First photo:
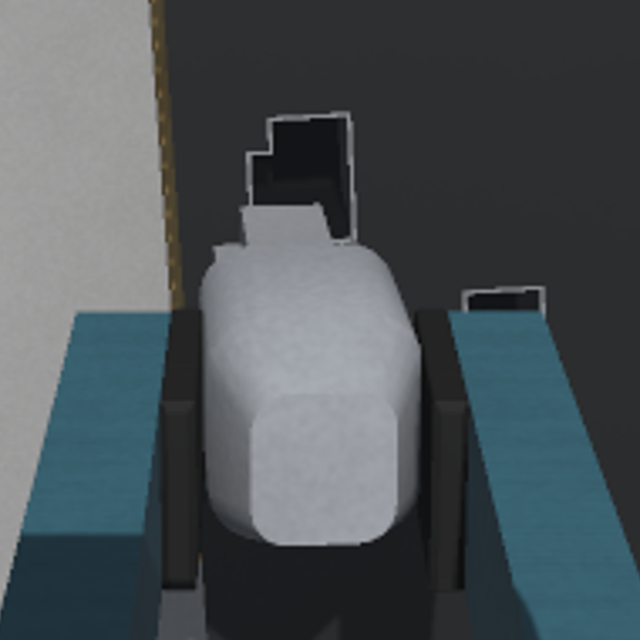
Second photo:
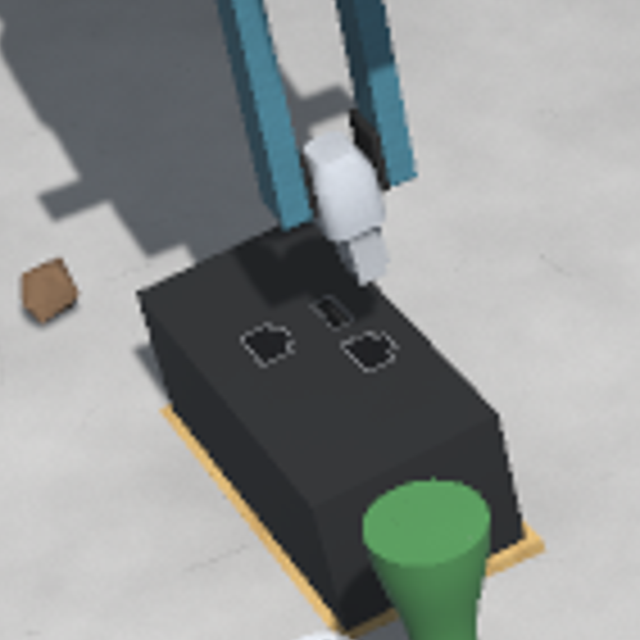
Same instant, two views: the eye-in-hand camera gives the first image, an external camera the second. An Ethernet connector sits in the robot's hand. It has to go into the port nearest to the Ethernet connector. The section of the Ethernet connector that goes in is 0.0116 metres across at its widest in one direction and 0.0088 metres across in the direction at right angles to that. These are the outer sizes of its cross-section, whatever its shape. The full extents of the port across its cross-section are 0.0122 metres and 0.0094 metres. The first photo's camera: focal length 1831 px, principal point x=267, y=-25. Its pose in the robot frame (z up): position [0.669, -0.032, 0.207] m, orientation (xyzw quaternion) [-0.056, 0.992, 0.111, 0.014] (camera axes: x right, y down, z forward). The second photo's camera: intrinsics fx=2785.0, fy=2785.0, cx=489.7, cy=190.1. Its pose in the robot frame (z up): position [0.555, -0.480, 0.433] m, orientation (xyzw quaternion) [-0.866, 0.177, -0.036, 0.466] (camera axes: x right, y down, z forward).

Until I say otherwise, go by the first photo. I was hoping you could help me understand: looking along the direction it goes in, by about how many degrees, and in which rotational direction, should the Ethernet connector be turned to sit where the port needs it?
3° counterclockwise
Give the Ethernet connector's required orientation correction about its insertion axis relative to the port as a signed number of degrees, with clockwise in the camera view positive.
-3°
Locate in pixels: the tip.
x=280, y=271
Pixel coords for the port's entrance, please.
x=312, y=179
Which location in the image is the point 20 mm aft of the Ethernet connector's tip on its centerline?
x=302, y=372
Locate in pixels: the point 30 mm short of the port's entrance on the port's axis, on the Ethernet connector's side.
x=334, y=302
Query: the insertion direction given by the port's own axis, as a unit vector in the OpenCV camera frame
[-0.03, -0.22, 0.98]
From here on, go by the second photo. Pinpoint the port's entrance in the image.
x=368, y=351
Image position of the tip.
x=364, y=267
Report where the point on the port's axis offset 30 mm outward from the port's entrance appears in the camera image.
x=342, y=250
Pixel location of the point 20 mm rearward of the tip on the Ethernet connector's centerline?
x=344, y=199
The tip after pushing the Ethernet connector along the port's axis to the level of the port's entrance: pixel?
x=383, y=344
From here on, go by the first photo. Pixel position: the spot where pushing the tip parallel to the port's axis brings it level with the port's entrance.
x=270, y=180
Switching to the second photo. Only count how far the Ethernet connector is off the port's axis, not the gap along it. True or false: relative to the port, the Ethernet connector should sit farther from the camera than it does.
False
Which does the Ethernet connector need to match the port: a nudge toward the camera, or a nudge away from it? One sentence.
It needs a nudge toward the camera.
